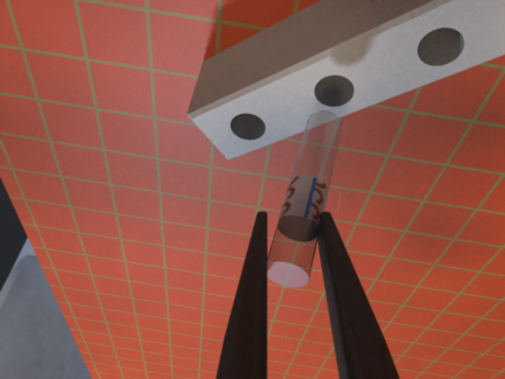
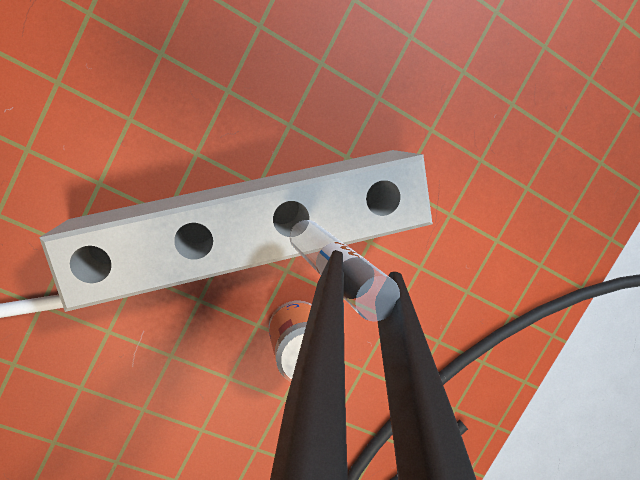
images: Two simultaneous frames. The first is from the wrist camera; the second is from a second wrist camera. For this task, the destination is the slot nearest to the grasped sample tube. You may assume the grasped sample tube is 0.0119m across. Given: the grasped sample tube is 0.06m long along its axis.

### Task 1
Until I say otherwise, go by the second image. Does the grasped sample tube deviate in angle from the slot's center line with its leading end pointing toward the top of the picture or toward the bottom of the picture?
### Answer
up
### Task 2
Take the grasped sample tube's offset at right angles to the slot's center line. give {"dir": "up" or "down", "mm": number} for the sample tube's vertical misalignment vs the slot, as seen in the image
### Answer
{"dir": "down", "mm": 2}
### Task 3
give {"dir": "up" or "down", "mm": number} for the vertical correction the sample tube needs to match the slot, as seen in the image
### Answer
{"dir": "up", "mm": 2}
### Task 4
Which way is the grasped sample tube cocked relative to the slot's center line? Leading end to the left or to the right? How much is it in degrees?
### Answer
8° left
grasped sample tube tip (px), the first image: (325, 123)
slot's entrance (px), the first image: (334, 91)
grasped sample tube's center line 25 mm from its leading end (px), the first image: (311, 177)
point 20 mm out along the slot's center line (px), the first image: (333, 128)
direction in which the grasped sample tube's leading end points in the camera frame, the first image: [0.26, -0.74, 0.62]
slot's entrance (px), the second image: (291, 219)
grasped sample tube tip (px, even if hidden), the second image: (305, 235)
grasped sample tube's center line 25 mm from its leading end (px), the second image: (329, 256)
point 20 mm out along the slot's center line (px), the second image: (299, 229)
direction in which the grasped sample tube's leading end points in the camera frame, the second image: [-0.32, -0.26, 0.91]
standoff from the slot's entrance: 19 mm
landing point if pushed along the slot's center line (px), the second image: (296, 225)
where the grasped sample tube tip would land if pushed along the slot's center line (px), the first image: (326, 87)
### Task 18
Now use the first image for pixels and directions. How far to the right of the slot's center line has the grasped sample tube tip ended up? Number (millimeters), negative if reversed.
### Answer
-3
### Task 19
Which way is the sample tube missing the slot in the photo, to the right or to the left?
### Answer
It's missing it to the left.
